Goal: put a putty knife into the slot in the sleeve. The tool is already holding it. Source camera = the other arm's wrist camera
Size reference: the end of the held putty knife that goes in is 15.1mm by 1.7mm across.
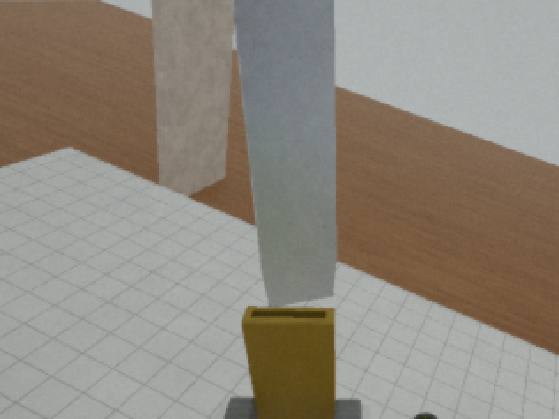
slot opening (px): (288, 314)
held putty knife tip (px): (301, 301)
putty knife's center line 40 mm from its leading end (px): (288, 79)
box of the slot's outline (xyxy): [250, 310, 326, 318]
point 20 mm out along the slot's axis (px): (281, 227)
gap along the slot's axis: 4.3 mm
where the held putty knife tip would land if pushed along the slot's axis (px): (302, 318)
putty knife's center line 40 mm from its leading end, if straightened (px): (287, 82)

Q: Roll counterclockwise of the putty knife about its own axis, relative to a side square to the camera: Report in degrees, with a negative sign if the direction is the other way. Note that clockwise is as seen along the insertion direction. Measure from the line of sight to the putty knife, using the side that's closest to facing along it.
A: 15

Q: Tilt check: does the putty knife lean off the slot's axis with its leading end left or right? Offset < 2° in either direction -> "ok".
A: ok

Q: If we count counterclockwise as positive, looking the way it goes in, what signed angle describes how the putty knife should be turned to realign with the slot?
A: -23°

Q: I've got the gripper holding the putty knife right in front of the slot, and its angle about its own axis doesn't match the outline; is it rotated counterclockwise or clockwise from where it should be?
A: It's rotated 23° counterclockwise from where it should be.

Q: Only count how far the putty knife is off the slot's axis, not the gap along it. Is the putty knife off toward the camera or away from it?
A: toward

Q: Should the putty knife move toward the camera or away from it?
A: away

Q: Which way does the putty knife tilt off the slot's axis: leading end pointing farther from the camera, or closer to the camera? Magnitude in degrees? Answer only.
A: closer, 5°

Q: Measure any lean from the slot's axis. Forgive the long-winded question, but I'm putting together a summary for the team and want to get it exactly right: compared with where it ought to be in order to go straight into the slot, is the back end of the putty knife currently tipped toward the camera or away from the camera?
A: Away

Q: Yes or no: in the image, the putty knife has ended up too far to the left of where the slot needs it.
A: No

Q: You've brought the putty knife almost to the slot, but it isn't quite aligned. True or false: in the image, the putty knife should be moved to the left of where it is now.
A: True
